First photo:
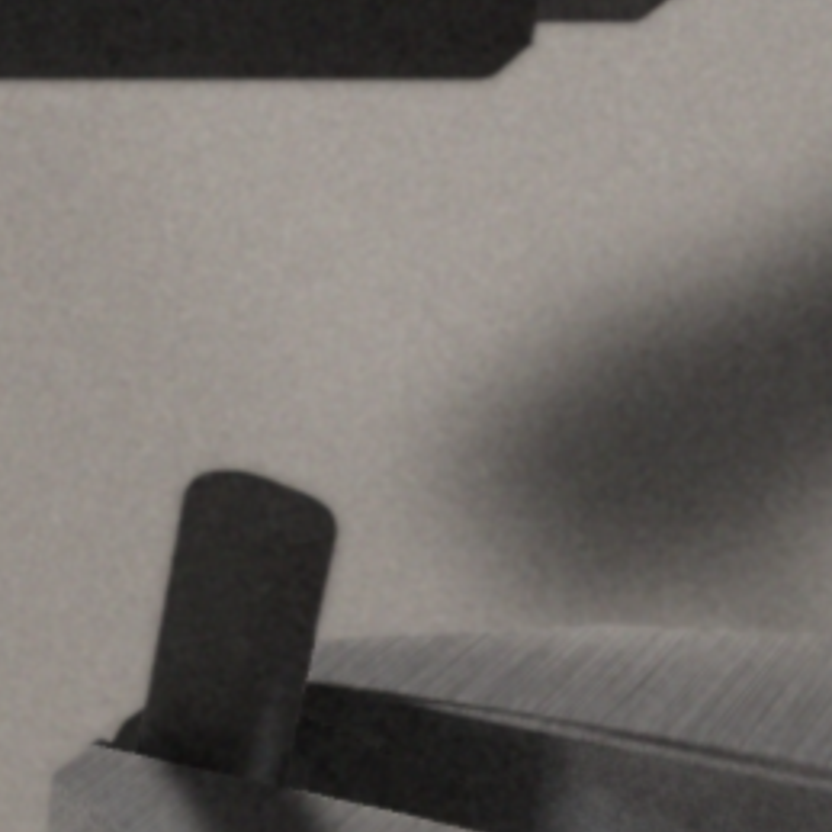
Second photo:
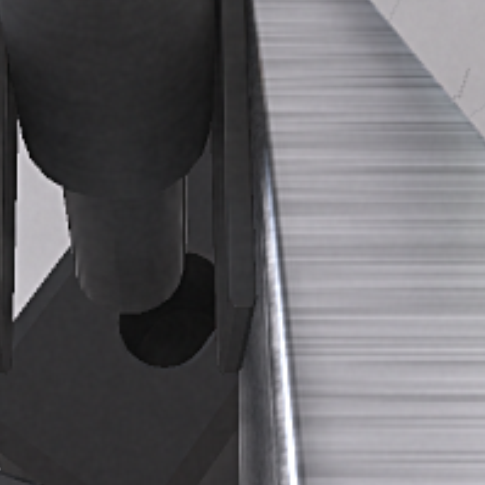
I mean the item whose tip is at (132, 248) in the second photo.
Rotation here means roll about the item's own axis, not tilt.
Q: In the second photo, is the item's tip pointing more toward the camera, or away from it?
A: away
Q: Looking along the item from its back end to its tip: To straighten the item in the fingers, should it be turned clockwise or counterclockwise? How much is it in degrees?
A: 8 degrees counterclockwise
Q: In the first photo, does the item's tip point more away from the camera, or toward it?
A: toward
